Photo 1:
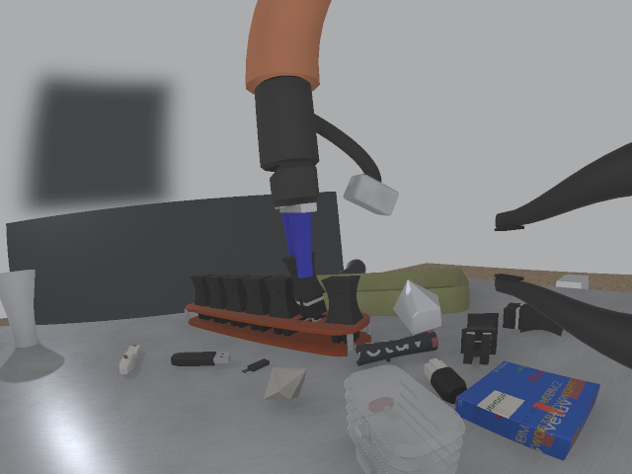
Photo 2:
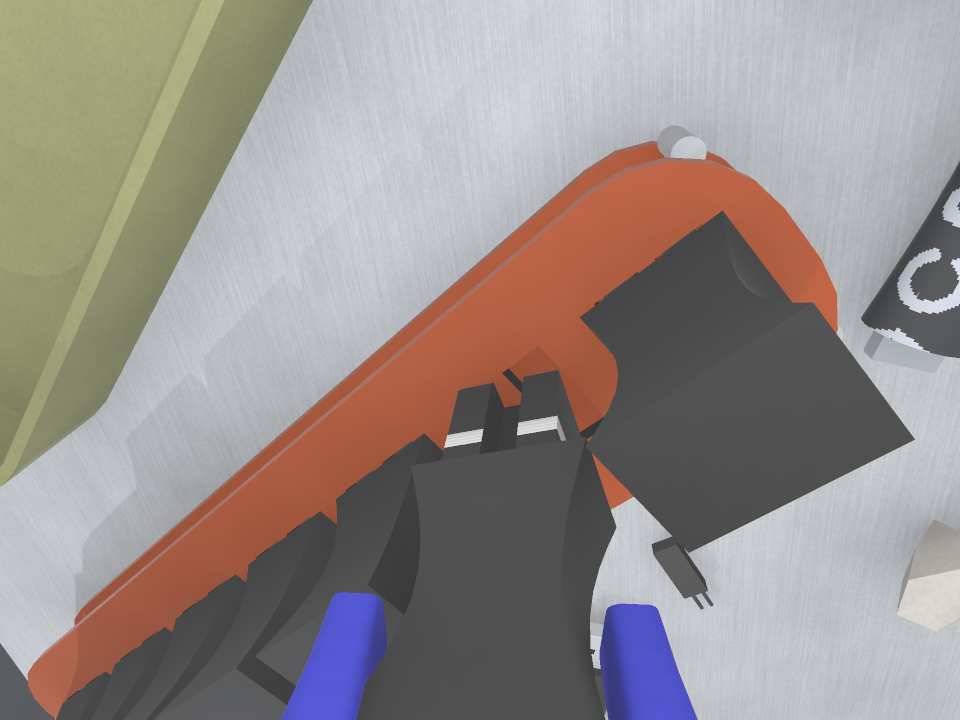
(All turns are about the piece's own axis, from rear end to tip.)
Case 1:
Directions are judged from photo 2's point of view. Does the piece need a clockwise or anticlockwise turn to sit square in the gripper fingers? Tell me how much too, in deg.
Clockwise, 20°
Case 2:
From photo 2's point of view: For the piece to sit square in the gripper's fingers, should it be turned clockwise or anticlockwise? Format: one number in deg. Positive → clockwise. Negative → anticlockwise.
20
